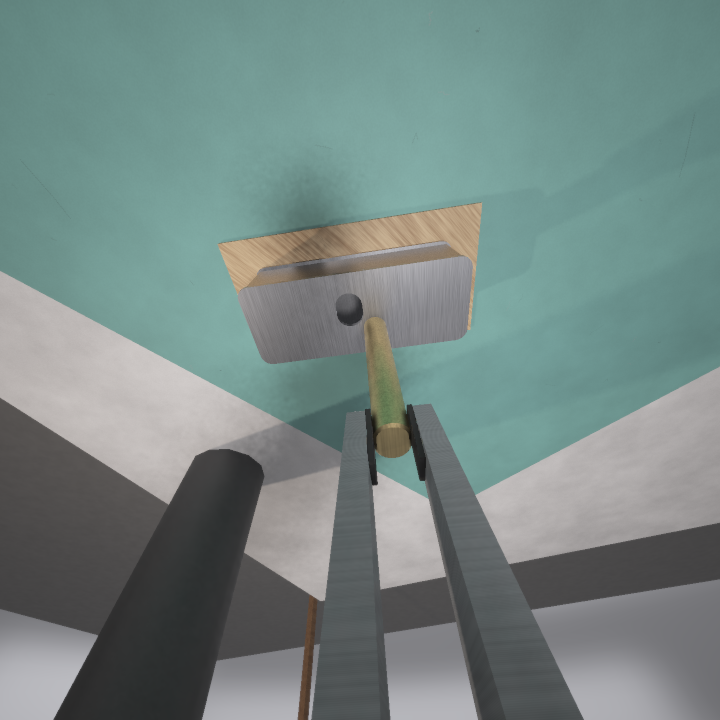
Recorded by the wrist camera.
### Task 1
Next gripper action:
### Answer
Shift the gripped insert 14 mm left and 14 mm to the near side. Then push it straight in.
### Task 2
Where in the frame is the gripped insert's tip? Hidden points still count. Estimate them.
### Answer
[375, 330]
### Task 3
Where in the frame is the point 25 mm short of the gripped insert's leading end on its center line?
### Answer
[378, 352]
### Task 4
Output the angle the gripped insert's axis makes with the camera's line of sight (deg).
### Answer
28°
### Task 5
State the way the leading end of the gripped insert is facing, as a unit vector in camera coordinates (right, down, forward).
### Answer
[-0.03, -0.56, 0.83]
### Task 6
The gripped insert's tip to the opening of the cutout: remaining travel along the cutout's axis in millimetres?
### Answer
0 mm
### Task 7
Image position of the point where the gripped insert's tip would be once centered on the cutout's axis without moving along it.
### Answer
[349, 310]
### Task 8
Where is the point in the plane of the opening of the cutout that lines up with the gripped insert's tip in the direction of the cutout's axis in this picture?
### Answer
[375, 330]
